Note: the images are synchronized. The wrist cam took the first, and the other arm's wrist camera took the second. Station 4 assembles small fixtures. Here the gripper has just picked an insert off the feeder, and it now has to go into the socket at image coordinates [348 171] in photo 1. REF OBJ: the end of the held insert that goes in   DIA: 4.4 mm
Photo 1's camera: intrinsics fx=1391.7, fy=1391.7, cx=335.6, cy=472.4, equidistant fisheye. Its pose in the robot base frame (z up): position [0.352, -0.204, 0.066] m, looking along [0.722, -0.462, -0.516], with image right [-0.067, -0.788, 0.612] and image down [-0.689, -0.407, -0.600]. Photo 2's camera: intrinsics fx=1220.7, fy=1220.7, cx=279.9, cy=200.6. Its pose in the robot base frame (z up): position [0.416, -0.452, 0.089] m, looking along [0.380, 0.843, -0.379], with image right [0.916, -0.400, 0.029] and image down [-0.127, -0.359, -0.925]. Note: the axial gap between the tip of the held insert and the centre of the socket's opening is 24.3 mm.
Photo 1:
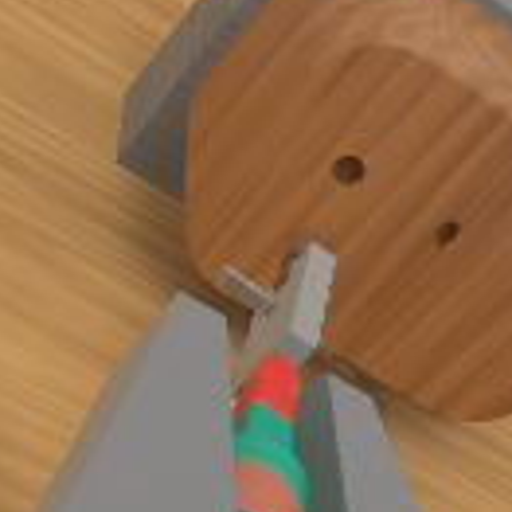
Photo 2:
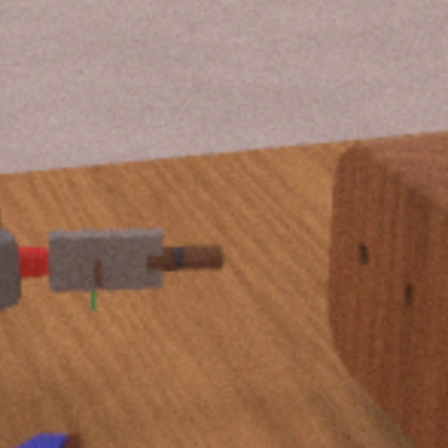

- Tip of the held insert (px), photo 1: (305, 242)
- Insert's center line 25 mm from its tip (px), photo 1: (279, 344)
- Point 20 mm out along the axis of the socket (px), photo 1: (360, 254)
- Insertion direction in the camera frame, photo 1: [-0.07, -0.69, 0.72]
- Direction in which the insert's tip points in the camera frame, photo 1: [0.09, -0.56, 0.82]
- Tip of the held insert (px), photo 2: (221, 257)
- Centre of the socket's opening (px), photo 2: (362, 255)
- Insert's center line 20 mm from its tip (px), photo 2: (110, 260)
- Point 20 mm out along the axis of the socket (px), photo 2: (261, 271)
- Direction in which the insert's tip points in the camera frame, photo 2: [0.98, -0.02, 0.20]
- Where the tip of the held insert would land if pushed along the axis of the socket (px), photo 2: (342, 238)
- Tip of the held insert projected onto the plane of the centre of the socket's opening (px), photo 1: (296, 141)
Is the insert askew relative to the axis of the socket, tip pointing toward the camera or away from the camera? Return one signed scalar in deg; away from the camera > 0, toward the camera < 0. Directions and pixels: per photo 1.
+10
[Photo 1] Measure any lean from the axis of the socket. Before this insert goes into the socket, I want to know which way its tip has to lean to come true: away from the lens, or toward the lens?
Toward the lens
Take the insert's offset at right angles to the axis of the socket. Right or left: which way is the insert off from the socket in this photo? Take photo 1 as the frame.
It's off to the left.
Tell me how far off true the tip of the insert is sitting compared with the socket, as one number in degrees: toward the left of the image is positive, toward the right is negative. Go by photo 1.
-8°
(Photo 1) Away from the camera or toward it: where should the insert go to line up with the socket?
Away from it
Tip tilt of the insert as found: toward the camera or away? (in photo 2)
As found, the tip is tilted 11° toward the camera.
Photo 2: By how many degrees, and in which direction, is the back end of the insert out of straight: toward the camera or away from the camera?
11°, away from the camera
